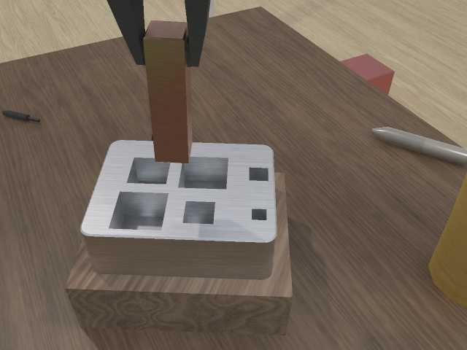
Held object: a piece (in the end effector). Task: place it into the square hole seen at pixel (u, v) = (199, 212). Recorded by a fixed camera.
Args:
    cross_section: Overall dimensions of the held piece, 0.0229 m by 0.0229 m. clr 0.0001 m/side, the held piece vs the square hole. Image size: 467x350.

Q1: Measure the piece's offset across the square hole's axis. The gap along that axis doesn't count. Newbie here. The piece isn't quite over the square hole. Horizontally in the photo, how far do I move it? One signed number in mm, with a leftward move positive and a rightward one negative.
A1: -15.1 mm
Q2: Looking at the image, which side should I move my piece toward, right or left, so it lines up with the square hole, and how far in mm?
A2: Right, 15.1 mm
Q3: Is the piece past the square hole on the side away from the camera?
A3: Yes
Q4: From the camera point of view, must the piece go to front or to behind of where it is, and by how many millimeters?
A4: To front, 7.3 mm
